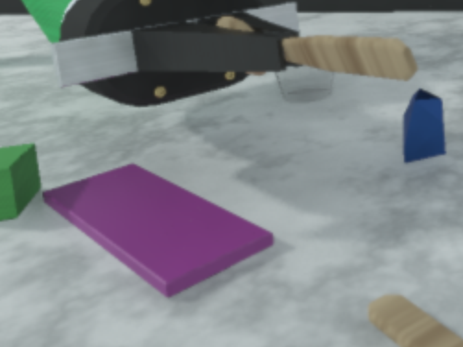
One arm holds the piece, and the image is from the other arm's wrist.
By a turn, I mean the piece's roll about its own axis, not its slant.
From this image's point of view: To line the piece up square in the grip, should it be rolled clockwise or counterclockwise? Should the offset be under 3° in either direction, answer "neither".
Clockwise
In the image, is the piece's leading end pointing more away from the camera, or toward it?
Toward
